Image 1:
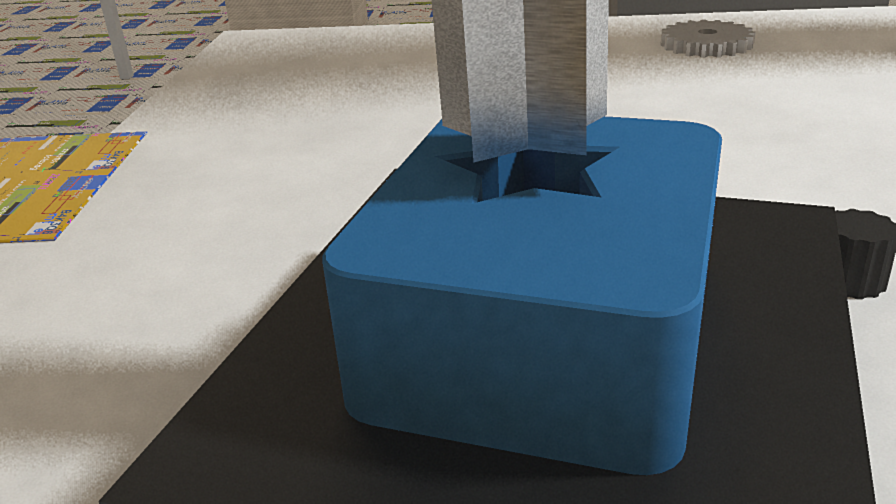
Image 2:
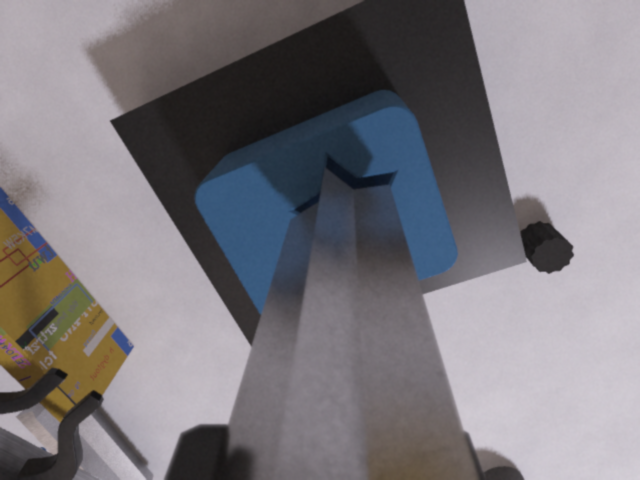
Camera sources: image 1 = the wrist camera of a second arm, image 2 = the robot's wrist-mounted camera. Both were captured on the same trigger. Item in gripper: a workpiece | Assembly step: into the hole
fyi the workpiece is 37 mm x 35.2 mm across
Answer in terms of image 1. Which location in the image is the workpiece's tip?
(525, 130)
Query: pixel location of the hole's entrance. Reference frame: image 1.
(529, 163)
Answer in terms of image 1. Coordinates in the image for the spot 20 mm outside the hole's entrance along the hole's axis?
(528, 78)
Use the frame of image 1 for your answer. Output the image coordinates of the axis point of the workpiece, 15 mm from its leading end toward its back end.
(523, 63)
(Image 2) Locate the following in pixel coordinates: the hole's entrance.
(348, 207)
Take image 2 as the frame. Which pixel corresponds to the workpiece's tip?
(344, 217)
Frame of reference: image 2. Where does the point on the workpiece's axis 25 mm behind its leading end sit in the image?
(344, 249)
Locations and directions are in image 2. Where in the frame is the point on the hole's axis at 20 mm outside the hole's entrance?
(349, 230)
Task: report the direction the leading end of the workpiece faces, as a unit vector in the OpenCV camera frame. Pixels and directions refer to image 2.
[0.04, -0.43, 0.90]
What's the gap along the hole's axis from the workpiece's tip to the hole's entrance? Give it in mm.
8.7 mm
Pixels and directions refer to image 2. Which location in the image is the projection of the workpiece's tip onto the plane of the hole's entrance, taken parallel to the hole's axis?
(344, 207)
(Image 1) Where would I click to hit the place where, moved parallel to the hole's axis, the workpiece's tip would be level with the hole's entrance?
(526, 166)
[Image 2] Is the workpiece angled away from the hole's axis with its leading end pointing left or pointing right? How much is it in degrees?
0°
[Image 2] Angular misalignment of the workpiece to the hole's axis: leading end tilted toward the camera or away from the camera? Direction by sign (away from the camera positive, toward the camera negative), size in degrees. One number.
1
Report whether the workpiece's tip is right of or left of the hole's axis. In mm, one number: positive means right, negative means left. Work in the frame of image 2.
-1.6
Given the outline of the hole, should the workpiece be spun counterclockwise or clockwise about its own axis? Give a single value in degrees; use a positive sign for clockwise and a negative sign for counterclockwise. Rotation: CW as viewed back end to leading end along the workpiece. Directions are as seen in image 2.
-1
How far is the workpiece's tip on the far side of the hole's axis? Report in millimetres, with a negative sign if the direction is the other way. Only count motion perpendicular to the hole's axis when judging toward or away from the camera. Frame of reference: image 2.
0.1
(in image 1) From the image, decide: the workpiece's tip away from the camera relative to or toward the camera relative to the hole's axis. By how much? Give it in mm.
toward, 1.4 mm
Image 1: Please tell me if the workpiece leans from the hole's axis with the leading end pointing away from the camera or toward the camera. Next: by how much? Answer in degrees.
0°
